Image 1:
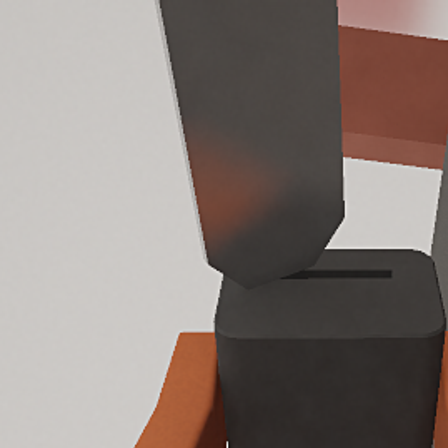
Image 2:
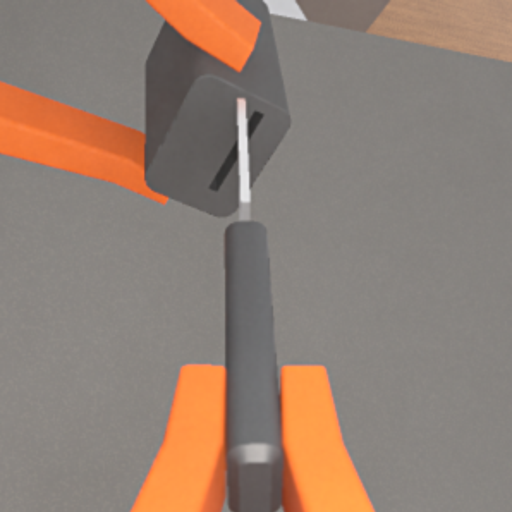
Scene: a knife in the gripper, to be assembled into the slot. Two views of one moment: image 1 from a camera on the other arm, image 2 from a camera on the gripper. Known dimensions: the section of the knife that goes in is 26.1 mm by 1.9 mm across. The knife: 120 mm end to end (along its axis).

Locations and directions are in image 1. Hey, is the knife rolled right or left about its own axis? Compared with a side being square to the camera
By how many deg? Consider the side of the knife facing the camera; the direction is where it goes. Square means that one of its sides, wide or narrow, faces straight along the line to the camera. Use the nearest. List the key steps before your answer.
Across its tip, its midline runs from x=247, y=288 to x=312, y=264
Square to the camera, that would run from x=243, y=280 to x=316, y=272
So it's rolled about 23° right
=> Right, 23°

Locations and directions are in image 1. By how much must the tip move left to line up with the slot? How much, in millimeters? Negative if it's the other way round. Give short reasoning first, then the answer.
Tip at x=280, y=276, slot at x=317, y=274
Gap along the axis ≈ 0.6 mm
Pushed straight in, it lands at x=280, y=279
Its miss has a component of 36.9 px left
Scale that way ≈ 5.57 px/mm
Offset = 36.9 / 5.57 = 6.6 mm
=> -6.6

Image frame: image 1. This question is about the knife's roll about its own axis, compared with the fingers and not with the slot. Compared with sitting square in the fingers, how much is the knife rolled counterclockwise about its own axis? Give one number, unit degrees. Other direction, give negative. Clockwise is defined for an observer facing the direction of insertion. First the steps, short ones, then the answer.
Across its tip, its midline runs from x=247, y=288 to x=312, y=264
Square in the fingers, that would run from x=247, y=288 to x=312, y=264
So it's rolled about 0°
=> 0

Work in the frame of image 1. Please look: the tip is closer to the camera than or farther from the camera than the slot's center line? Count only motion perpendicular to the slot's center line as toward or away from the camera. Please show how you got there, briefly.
Image 1: tip at x=280, y=276, slot at x=317, y=274
Image 2: tip at x=241, y=132, slot at x=235, y=152
Let g be the gap along the axis, d the offset away from image 1's camera, and s the offset to the right in image 1
s ≈ -6.6 mm
In image 1 it looks -0.3 mm out along the axis: 0.86 g + 0.51 d + 0.01 s = -0.3
In image 2 it looks 2.2 mm across the axis (right is positive): 0.85 d - 0.53 s = 2.2
Solving: g = 0.6 mm, d = -1.5 mm
=> Closer

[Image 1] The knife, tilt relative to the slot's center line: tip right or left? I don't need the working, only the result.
Right

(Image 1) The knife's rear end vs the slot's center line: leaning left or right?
Left

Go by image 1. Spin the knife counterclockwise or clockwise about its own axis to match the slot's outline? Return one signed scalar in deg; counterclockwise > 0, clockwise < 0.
-29

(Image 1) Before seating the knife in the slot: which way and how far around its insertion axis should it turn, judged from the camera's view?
clockwise 29°

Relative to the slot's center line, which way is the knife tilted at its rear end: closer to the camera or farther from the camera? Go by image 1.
Closer

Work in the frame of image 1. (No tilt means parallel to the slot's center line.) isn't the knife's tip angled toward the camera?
no
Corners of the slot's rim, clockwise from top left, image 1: x=242, y=270, x=391, y=270, x=392, y=278, x=241, y=278
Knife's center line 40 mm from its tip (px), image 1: x=255, y=42
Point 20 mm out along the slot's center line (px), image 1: x=315, y=167
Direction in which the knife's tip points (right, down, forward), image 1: [0.05, 0.71, 0.70]
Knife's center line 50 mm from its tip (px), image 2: x=245, y=242
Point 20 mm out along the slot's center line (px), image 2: x=240, y=197
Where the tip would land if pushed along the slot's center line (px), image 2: x=241, y=131

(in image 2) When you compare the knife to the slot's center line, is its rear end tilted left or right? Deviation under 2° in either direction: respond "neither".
Left

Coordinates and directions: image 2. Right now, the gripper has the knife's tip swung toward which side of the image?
Right
